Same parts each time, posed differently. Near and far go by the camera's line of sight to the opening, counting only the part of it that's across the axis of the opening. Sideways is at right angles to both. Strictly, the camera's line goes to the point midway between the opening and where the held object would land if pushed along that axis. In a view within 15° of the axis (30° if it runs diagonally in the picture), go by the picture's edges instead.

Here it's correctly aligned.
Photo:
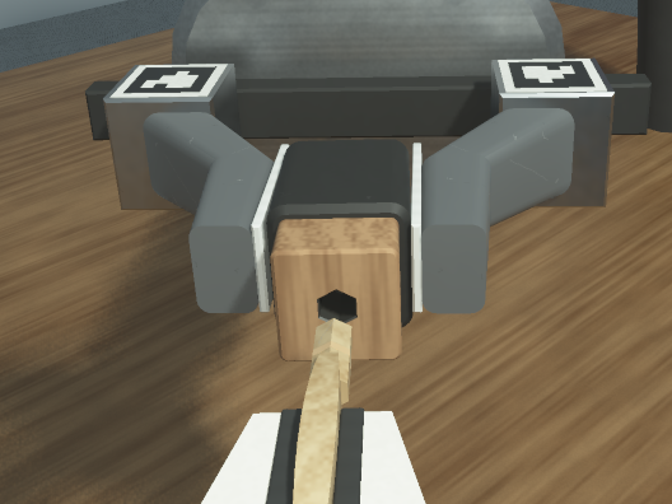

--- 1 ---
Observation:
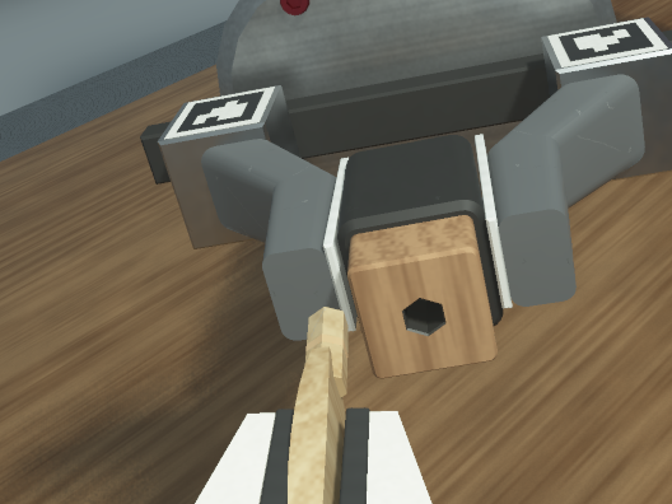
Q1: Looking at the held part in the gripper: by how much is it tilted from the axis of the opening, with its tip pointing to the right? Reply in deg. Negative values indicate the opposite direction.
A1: -2
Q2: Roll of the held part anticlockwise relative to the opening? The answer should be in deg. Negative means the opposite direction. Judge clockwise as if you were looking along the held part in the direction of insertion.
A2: 0
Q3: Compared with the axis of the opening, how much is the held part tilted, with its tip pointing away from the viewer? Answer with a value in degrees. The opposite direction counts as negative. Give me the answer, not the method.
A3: -8
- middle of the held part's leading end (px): (328, 320)
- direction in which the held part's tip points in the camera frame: [-0.02, -0.51, 0.86]
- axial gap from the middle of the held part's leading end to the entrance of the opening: 1.9 mm

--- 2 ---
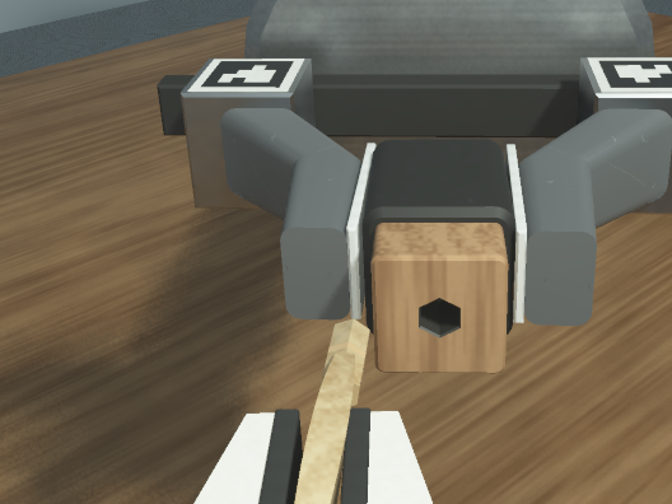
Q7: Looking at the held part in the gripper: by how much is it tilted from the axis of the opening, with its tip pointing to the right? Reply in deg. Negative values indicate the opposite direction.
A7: 3
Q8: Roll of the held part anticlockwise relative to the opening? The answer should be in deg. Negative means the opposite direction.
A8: -9
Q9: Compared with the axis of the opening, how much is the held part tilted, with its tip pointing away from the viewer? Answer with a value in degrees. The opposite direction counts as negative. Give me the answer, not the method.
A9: 0
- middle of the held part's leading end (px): (351, 334)
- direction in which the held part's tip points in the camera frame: [0.10, -0.38, 0.92]
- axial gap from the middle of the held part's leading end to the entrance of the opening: 0.2 mm

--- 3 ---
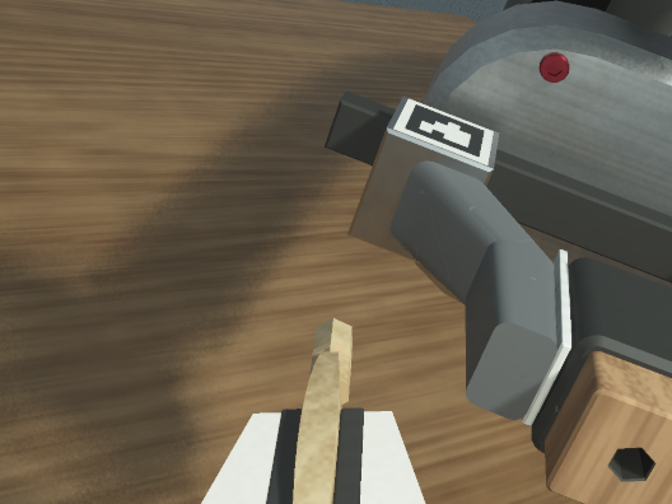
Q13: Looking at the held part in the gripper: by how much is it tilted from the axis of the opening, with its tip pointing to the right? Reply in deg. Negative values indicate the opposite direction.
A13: -8
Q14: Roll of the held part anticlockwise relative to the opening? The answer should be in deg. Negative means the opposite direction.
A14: 20
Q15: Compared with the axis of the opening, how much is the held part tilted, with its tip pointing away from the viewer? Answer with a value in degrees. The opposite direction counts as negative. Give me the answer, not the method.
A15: -3
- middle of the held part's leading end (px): (334, 334)
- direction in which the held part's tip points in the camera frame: [0.01, -0.38, 0.92]
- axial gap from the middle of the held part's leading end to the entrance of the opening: 0.4 mm

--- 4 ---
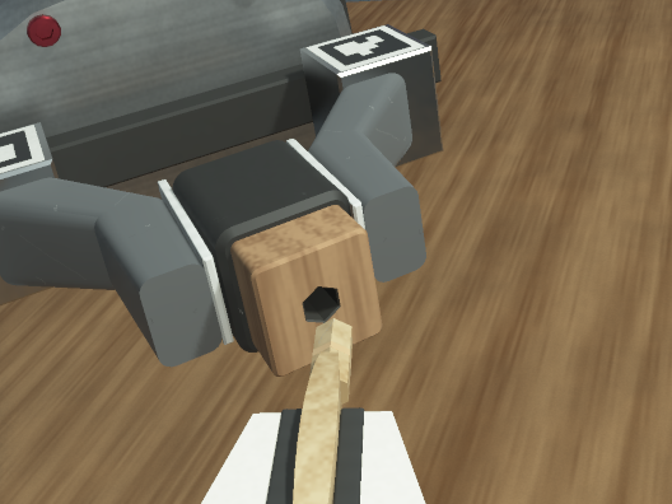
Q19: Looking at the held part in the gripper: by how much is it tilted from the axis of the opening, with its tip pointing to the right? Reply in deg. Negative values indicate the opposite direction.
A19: 25
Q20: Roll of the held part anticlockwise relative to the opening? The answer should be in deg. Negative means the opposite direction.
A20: -6
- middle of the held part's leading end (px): (334, 334)
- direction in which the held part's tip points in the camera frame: [0.01, -0.38, 0.92]
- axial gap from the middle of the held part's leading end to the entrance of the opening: 5.8 mm

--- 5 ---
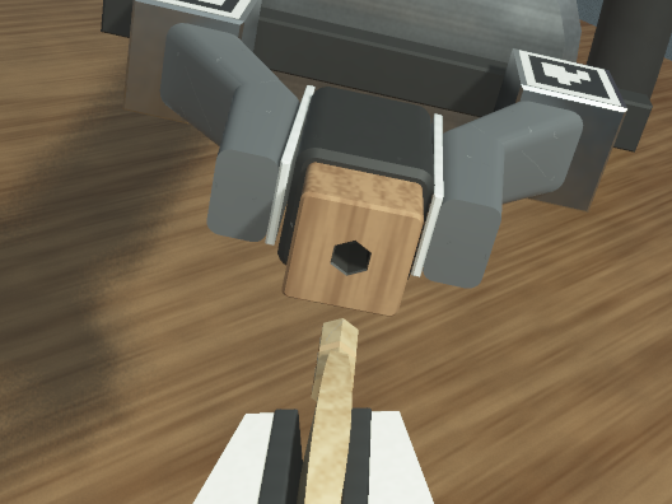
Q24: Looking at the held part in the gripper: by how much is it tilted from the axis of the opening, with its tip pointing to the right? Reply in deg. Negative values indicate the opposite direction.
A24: 1
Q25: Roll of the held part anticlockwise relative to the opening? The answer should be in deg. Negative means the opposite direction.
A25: 1
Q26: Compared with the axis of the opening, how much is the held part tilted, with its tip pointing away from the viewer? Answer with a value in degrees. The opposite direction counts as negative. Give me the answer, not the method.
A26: 3
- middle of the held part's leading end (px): (339, 333)
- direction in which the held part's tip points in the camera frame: [0.03, -0.39, 0.92]
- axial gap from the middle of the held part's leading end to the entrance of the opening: 9.6 mm

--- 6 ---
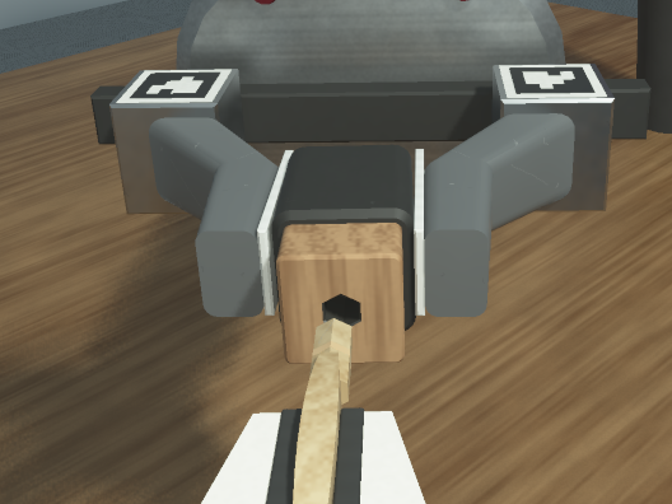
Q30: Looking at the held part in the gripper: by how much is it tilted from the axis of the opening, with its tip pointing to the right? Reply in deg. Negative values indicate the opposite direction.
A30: 0
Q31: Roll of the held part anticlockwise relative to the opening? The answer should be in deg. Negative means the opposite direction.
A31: 0
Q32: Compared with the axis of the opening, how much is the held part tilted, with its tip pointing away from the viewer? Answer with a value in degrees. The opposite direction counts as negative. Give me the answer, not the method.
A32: 0
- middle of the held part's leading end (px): (334, 334)
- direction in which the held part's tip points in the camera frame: [0.01, -0.38, 0.92]
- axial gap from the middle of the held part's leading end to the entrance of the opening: 6.0 mm

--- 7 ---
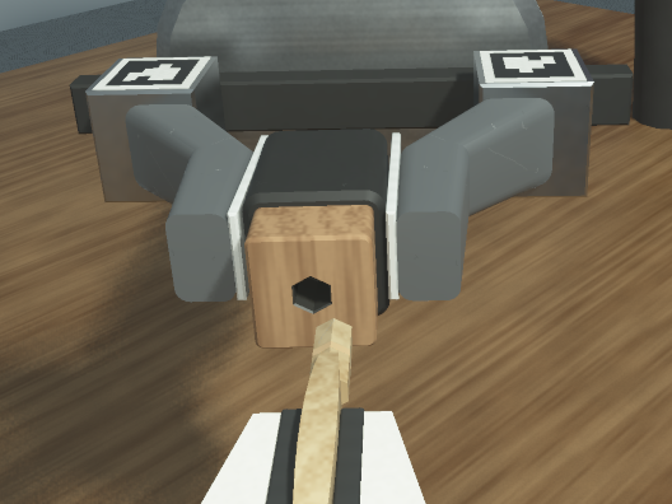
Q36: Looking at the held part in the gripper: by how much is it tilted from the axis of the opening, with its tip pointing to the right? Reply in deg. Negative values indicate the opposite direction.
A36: 0
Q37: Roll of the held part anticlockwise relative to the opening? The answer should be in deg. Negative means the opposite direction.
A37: 0
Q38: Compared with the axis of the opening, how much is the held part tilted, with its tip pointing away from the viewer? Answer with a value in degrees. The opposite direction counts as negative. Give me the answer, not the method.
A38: 0
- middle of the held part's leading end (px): (334, 334)
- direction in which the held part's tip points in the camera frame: [0.01, -0.38, 0.92]
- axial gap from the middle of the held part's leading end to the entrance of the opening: 5.7 mm
